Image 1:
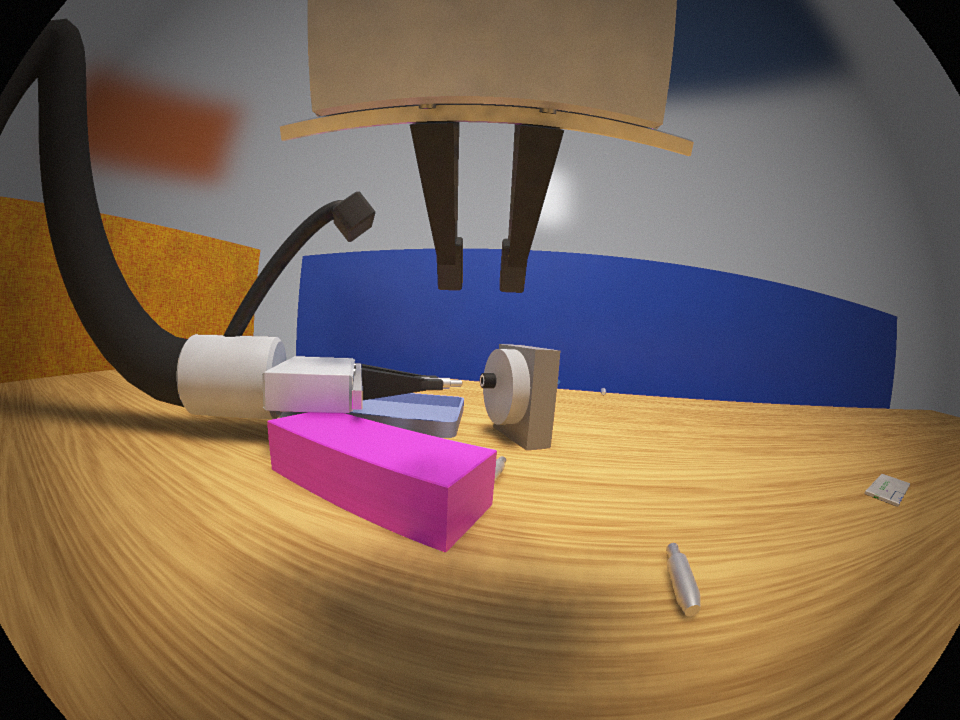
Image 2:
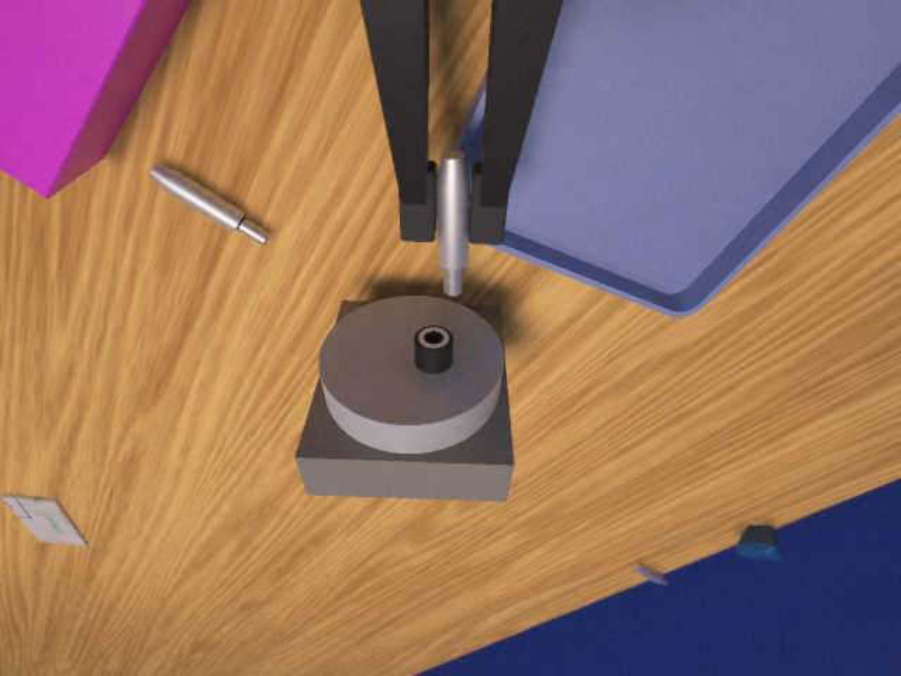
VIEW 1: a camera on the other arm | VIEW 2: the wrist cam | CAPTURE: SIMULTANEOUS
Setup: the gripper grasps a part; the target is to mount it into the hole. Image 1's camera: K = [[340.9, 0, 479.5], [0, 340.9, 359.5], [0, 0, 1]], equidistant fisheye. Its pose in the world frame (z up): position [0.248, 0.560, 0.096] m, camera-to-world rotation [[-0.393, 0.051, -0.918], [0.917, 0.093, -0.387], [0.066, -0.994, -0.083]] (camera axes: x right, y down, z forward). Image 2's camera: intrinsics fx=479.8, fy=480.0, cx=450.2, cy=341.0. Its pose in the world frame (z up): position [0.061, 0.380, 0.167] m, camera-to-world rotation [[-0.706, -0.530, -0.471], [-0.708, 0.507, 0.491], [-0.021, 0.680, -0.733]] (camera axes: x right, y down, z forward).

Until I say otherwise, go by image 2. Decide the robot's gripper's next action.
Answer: Swing the part's back end 2° right, pivoting on its leading end. Shift the part 5.6 mm left and 3.5 mm toward the camera. Then slide it straight in.
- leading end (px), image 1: (461, 383)
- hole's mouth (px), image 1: (482, 380)
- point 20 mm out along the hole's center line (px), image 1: (458, 380)
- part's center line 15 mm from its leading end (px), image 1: (444, 383)
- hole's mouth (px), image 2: (433, 337)
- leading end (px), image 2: (453, 292)
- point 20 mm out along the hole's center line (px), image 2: (434, 285)
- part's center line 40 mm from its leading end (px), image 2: (452, 159)
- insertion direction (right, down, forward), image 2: [-0.03, 0.73, 0.68]
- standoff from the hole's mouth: 15.2 mm
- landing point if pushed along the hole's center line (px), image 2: (451, 330)
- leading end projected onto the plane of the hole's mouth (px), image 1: (479, 383)

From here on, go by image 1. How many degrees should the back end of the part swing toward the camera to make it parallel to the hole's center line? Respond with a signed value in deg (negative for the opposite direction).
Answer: -2

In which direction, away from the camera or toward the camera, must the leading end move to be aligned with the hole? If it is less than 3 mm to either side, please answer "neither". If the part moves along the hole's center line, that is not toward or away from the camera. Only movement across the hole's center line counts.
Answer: toward

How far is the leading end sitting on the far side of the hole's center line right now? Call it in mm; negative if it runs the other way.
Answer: 6.0
